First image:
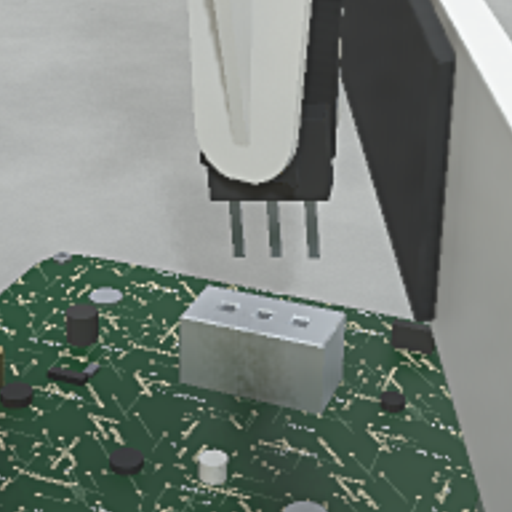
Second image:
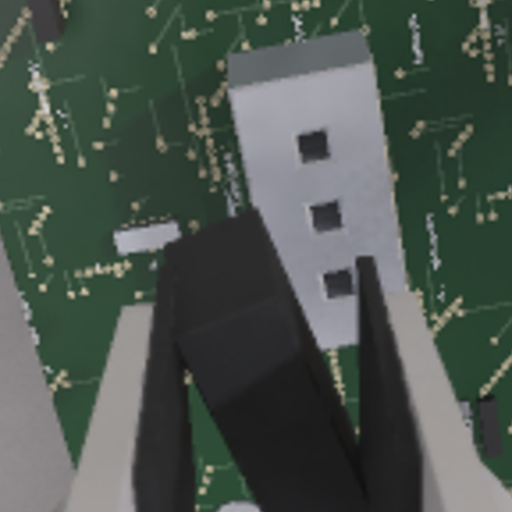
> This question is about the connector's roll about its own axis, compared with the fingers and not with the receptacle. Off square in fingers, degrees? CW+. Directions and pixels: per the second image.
-19°
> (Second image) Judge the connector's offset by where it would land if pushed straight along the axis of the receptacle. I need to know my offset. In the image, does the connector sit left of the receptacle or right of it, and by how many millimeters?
Left of it, 8.7 mm
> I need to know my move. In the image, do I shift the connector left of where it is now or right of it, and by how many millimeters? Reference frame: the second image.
Right of it, 8.7 mm
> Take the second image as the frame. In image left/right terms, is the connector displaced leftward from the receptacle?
Yes
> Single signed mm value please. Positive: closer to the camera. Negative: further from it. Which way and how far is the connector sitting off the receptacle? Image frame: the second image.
-1.0
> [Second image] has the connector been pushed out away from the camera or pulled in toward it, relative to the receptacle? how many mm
pushed out away from the camera, 1.0 mm
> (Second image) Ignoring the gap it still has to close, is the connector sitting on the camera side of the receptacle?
No
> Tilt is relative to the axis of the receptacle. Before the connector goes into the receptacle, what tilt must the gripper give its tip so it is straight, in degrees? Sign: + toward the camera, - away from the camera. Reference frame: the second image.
-4°
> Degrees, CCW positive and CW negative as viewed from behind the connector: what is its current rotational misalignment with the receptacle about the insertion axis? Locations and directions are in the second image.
11°
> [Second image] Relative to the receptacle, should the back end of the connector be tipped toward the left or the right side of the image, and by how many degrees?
Toward the left side, 4 degrees
